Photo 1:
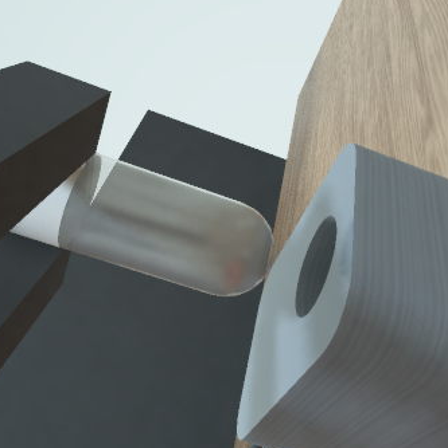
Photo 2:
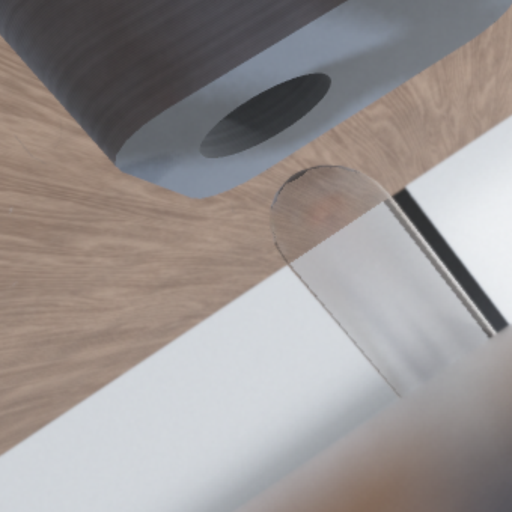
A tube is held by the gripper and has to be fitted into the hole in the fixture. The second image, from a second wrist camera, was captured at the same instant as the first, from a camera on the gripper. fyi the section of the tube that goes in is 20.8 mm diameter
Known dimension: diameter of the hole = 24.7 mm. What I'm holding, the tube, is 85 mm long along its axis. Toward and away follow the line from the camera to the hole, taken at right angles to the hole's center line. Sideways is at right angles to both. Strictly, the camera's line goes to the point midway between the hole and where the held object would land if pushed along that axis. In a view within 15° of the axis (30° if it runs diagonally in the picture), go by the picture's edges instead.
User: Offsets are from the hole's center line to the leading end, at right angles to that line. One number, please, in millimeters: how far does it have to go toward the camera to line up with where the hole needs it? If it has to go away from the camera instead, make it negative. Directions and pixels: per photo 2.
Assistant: -5 mm
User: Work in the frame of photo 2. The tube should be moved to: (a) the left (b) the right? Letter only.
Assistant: b
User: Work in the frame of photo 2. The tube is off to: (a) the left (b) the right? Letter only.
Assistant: a
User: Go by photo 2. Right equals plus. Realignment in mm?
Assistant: 2 mm
